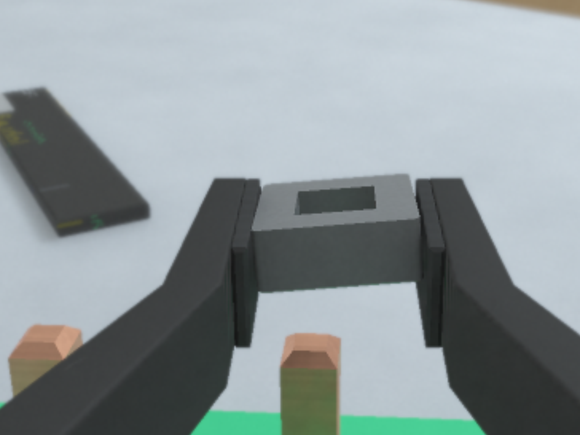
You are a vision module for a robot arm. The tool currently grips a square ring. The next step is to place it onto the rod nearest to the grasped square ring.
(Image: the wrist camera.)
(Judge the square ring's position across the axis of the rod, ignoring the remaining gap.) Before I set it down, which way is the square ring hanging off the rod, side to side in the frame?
Right
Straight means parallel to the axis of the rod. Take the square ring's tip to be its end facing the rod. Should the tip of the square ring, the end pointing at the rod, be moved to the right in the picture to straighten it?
No
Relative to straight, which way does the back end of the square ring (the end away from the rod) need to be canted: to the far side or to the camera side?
Camera side
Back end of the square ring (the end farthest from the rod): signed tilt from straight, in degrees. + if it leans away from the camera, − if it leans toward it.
7°
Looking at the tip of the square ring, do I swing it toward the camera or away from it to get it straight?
Away
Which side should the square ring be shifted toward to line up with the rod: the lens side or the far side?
the far side
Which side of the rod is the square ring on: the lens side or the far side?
the lens side
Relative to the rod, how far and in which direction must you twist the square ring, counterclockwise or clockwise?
Twist it 3° clockwise.
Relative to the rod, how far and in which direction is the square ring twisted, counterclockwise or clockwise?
It's twisted 3° counterclockwise.
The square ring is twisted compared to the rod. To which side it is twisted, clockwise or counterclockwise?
Counterclockwise
